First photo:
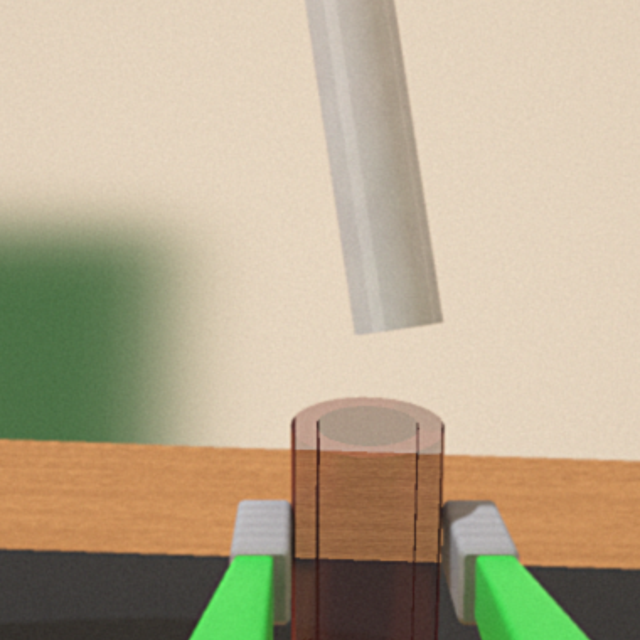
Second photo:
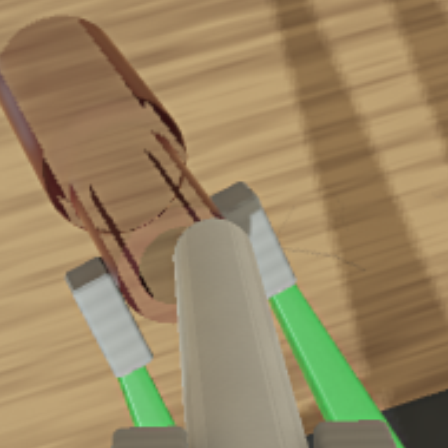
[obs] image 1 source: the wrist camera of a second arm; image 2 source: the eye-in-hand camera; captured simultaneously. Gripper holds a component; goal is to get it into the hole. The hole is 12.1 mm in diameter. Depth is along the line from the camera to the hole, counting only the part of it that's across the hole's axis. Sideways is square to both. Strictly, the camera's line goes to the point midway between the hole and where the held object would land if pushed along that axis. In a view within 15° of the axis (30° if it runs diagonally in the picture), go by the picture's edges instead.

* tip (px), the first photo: (399, 328)
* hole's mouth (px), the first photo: (367, 425)
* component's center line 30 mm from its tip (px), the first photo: (361, 82)
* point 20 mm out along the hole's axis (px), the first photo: (370, 261)
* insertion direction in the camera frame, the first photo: [0.00, 0.97, 0.26]
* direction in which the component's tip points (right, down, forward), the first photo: [0.15, 0.99, -0.04]
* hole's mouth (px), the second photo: (180, 265)
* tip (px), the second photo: (213, 257)
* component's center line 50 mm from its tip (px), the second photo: (233, 372)
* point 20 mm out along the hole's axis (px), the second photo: (223, 332)
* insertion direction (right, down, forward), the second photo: [-0.28, -0.34, 0.90]
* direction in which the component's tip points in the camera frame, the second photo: [-0.03, -0.14, 0.99]
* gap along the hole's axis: 10 mm
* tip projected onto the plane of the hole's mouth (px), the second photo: (191, 226)
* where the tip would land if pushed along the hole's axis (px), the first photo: (397, 409)
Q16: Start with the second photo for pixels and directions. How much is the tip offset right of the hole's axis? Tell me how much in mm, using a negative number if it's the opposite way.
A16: 4
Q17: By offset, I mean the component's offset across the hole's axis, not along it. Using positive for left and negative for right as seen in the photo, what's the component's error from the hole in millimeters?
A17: -4 mm
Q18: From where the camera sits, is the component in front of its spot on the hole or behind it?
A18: in front
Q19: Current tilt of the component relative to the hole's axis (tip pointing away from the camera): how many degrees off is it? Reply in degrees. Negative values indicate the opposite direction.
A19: 19
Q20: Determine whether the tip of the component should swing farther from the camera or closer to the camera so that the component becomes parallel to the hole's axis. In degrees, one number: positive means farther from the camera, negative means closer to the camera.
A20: -19
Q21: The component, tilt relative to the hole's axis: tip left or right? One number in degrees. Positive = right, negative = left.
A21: 6
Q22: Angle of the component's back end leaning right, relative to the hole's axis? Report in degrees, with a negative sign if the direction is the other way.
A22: -6
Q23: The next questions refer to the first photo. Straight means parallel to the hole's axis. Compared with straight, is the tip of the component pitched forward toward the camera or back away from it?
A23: The tip is pitched forward toward the camera.
